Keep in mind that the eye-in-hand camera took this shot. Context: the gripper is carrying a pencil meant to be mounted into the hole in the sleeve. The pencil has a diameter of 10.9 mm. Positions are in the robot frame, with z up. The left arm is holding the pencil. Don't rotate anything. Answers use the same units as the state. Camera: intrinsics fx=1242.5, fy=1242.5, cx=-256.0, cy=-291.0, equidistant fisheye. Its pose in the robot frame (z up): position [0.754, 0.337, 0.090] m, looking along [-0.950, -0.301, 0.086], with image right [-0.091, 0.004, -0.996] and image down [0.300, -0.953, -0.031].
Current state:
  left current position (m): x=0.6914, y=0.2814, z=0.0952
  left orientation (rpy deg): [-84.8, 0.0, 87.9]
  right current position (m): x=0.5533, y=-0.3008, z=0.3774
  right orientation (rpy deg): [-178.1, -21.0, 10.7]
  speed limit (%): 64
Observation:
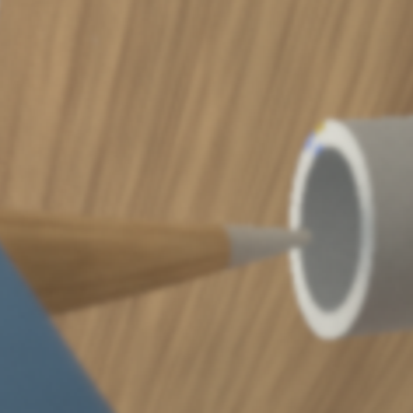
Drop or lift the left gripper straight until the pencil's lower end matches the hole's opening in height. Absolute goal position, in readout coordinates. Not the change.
x=0.6914, y=0.2814, z=0.0940
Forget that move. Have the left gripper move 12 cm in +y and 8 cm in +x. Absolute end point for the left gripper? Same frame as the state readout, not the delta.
x=0.7714, y=0.4014, z=0.0952
